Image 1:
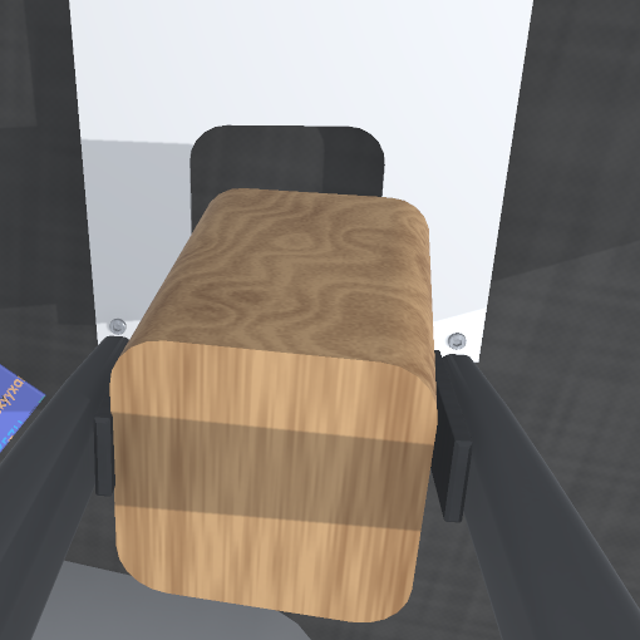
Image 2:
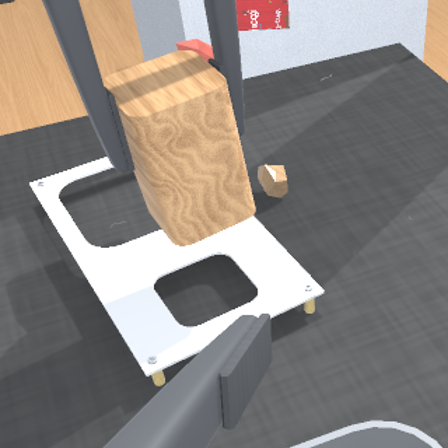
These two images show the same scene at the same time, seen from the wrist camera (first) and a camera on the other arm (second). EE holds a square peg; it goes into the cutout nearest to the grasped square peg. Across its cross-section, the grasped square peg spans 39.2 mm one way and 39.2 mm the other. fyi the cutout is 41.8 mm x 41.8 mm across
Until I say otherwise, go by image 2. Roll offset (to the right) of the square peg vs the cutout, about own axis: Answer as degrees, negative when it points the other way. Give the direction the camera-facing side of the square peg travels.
-1
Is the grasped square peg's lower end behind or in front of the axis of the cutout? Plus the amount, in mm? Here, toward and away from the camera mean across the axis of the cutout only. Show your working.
Image 2: tip at (201, 209), cutout at (205, 287)
Image 1: tip at (308, 297), cutout at (283, 218)
Let g be the gap along the axis, d the offset away from image 2's camera, and s the offset to the right in image 2
s ≈ 5.5 mm
In image 2 it looks 33.9 mm out along the axis: 0.74 g + 0.68 d - 0.01 s = 33.9
In image 1 it looks 13.4 mm out along the axis: 0.37 g - 0.91 d + 0.21 s = 13.4
Solving: g = 42.4 mm, d = 3.8 mm
So: Behind, 3.8 mm
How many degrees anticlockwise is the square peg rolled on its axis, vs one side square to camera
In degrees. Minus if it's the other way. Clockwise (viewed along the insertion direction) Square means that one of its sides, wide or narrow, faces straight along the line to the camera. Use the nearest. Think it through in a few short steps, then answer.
Across its tip, its midline runs from (160, 227) to (240, 191)
Square to the camera, that would run from (157, 220) to (244, 197)
So it's rolled about 15° anticlockwise
So: 15
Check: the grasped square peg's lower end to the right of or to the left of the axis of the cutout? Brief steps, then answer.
Tip at (201, 209), cutout at (205, 287)
Gap along the axis ≈ 42.7 mm
Pushed straight in, it lands at (215, 280)
Its miss has a component of 11.6 px to the right
Scale that way ≈ 2.1 px/mm
Offset = 11.6 / 2.1 = 5.5 mm
So: Right
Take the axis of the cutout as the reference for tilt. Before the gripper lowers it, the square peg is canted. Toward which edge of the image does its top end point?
Left
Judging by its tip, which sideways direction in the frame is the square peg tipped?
Right
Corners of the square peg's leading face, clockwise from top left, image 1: (203, 185), (434, 200), (407, 402), (201, 380)
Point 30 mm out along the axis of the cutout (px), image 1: (276, 276)
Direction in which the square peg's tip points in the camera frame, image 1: [0.23, -0.46, 0.86]
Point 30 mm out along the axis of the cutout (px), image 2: (194, 239)
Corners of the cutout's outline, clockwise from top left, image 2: (147, 279), (224, 247), (264, 295), (184, 332)
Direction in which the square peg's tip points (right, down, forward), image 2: [0.09, 0.66, 0.74]
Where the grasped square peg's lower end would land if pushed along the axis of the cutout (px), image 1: (313, 211)
